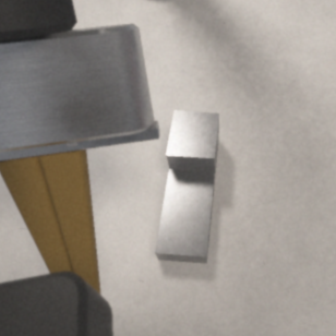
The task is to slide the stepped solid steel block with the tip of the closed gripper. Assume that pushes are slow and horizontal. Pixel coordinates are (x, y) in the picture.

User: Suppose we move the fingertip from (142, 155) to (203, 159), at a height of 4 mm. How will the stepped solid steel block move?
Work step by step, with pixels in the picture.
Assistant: In the picture, it goes mostly right.
The center of mass is at (191, 173). Projected to the push's height, it's at (192, 180).
The push's line passes above the center of mass.
Pushing right, above the center of mass, turns it clockwise.
Answer: It slides, and turns clockwise by about 25° (seen from above).
